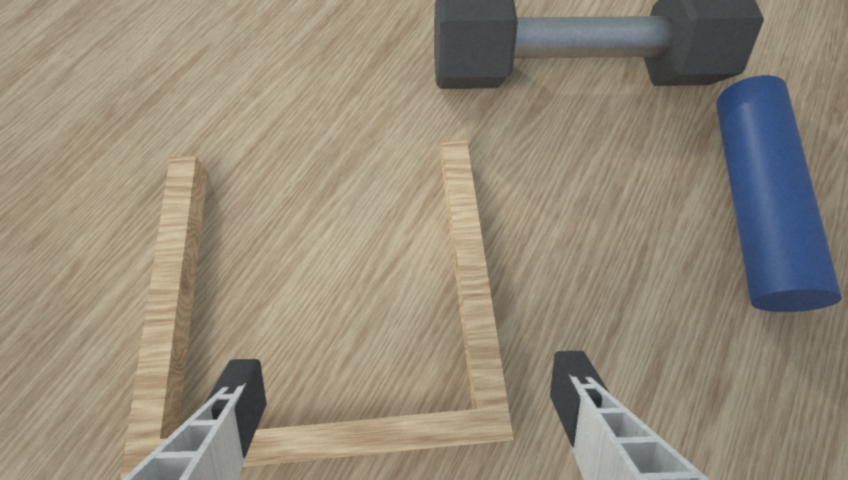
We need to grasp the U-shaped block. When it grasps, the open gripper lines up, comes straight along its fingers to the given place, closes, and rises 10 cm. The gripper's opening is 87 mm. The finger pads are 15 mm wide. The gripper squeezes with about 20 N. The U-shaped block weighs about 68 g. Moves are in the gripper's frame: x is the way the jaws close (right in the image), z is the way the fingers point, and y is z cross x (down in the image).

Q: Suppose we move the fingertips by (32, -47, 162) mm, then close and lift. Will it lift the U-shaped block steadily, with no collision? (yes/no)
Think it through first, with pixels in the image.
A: Open fingertips: (385, 139) and (532, 137)
Their height above the table: 15 mm
Way in: clear.
The fingers overlap it by 9 mm from their tips.
Width at the pads: 14 mm
Once gripped, the pads press on it head-on.
Weight: about 68 g
Center of mass: (324, 329)
The pads can hold that.
Answer: yes

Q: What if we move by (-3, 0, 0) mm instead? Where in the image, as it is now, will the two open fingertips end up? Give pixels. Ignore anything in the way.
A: (255, 383) and (542, 376)

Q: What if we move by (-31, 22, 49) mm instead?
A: (229, 351) and (439, 346)

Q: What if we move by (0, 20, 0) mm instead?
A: (272, 436) and (545, 427)
